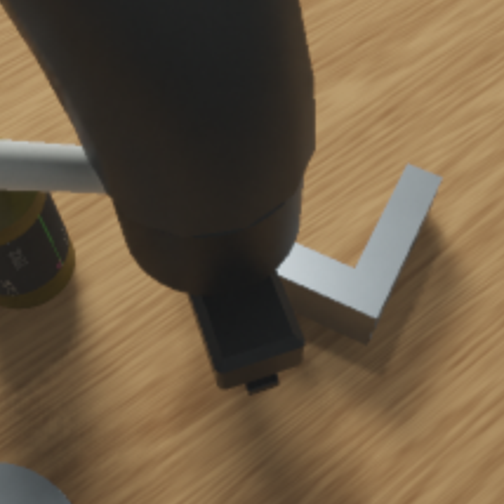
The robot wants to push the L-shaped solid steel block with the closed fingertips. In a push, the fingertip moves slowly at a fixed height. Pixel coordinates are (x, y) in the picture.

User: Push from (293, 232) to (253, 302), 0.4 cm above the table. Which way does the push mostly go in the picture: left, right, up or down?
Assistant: down

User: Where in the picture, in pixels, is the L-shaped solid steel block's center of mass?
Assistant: (347, 262)

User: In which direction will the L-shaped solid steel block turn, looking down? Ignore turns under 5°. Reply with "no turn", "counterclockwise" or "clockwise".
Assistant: counterclockwise
